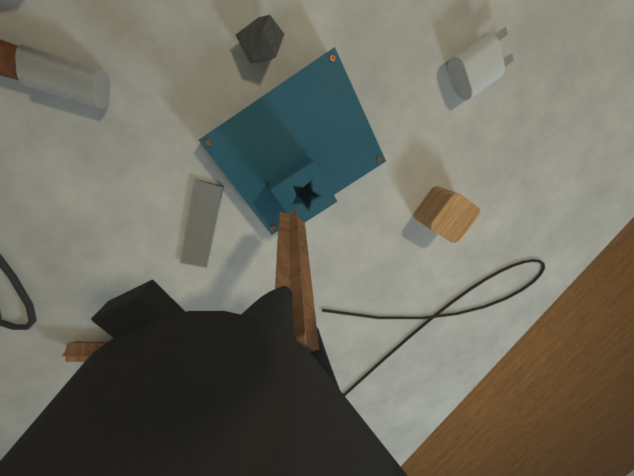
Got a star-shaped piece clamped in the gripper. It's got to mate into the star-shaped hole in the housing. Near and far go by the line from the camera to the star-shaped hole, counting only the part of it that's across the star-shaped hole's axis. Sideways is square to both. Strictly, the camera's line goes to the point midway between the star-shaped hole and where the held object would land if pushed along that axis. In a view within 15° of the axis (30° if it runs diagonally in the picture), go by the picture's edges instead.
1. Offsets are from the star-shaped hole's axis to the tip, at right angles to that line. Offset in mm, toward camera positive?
-7.8 mm

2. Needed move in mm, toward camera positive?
7.8 mm

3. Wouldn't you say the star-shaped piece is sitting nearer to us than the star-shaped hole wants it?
No

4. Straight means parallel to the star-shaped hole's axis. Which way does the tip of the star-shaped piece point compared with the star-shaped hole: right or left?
Right

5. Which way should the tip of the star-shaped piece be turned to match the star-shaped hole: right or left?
Left

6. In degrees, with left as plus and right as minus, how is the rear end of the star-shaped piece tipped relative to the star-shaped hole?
+8°

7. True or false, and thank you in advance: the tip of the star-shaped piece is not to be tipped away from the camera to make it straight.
False

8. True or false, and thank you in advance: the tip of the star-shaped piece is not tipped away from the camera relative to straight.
True

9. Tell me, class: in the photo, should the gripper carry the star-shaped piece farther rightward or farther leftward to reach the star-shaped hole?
It should carry it farther rightward.
